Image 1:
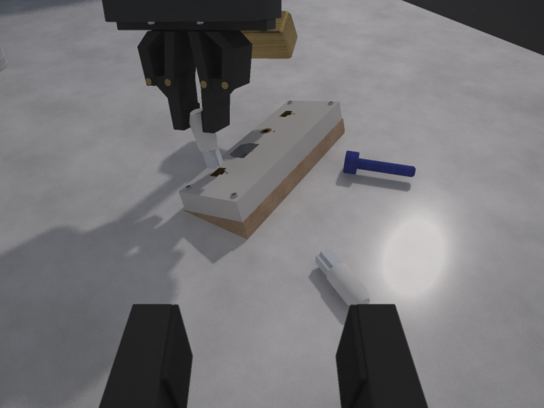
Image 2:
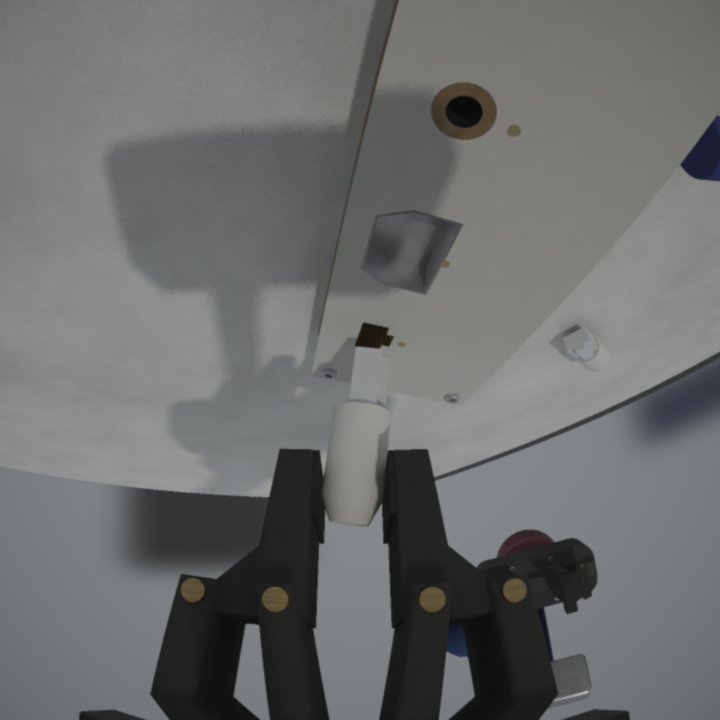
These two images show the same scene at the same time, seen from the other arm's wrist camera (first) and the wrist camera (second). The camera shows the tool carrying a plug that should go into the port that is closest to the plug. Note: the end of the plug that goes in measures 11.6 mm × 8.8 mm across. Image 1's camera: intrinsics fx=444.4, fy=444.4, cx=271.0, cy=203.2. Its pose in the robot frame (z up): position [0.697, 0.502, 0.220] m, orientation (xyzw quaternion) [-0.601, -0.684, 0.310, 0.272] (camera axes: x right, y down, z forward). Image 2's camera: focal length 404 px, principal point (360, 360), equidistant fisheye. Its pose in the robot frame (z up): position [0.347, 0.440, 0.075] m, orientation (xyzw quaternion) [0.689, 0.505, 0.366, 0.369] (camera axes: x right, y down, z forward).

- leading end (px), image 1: (215, 164)
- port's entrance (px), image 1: (218, 172)
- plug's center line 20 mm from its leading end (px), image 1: (207, 140)
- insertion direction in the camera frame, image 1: [0.22, 0.82, 0.54]
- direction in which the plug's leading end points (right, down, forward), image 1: [0.22, 0.79, 0.58]
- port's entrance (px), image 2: (371, 337)
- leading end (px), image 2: (368, 358)
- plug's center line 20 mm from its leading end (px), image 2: (360, 430)
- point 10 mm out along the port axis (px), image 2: (367, 369)
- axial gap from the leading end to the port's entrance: 6.6 mm
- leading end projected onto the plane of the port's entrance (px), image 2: (371, 337)
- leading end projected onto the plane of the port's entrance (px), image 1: (217, 172)
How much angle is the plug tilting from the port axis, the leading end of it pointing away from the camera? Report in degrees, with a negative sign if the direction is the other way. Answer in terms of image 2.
-3
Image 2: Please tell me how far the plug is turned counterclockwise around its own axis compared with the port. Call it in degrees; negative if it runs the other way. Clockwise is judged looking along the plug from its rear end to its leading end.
10
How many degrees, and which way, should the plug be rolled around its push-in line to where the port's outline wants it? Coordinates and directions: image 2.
10° clockwise.
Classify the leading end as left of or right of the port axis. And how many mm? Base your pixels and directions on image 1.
0.1 mm left
